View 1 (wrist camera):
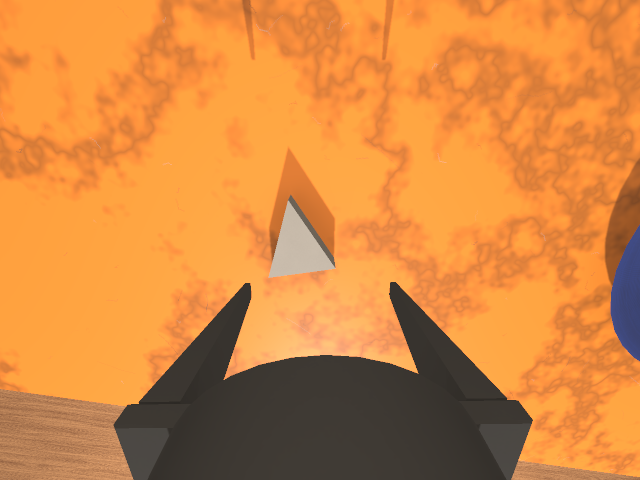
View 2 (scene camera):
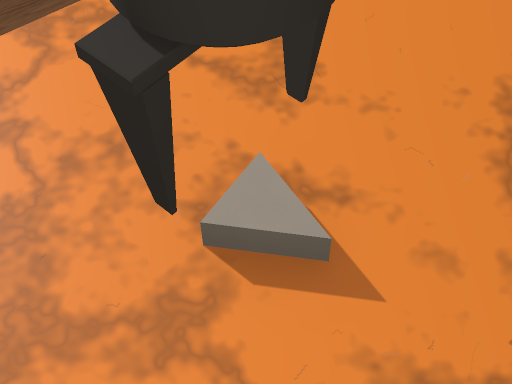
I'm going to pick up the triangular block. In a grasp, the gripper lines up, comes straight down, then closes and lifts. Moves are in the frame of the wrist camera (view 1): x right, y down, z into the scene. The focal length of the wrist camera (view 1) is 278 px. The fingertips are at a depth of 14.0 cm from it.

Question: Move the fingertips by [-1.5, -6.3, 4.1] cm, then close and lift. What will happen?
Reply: The fingers miss it, and close on air.

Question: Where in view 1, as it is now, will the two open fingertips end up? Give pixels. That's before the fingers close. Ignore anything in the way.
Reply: [243, 181] and [350, 181]

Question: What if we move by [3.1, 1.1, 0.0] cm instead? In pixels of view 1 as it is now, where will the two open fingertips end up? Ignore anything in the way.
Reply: [312, 311] and [450, 310]

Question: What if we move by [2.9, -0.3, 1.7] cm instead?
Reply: [309, 278] and [432, 277]
